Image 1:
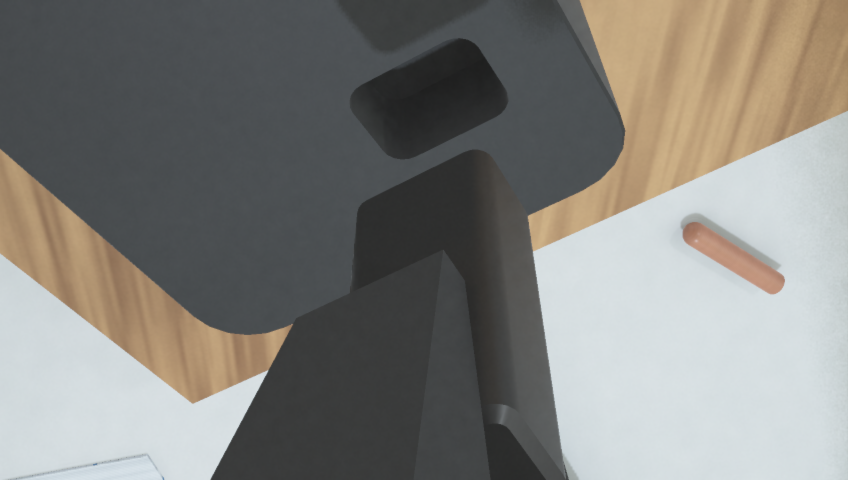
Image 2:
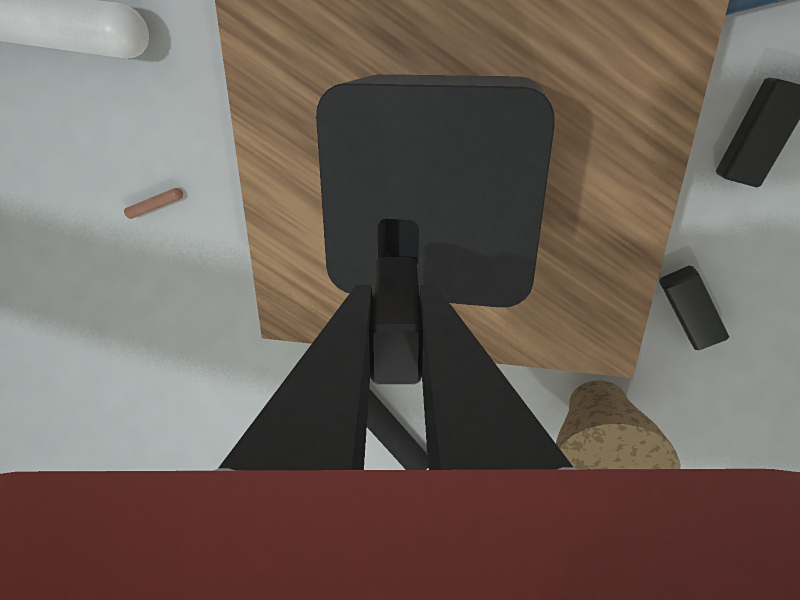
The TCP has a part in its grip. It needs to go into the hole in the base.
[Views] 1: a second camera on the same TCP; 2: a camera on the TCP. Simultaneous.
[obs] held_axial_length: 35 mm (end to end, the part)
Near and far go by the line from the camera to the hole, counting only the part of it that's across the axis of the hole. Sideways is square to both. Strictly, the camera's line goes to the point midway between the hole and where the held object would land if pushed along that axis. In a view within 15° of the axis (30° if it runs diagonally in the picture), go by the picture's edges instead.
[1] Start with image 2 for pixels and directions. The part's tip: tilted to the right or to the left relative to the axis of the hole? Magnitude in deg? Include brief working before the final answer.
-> Tip at (395, 281)
30 mm back along its center line: (396, 345)
If it were straight, that would be at (367, 342)
The difference has a component of 26.6 px to the right
At about 4.93 px/mm, that's 26.6 / 4.93 = 5.4 mm
Its tail end leans asin(5.4 / 30) = 10° that way, so its tip points to the left
=> left, 10°
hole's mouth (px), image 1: (429, 101)
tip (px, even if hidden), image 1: (442, 212)
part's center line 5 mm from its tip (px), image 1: (443, 242)
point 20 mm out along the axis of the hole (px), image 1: (448, 225)
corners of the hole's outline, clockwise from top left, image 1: (339, 96), (467, 29), (516, 106), (395, 166)
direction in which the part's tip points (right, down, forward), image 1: [0.00, -0.57, 0.82]
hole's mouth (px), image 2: (398, 245)
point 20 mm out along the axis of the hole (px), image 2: (383, 272)
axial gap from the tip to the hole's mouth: 22.2 mm
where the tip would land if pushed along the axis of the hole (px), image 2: (410, 250)
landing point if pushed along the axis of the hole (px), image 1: (421, 73)
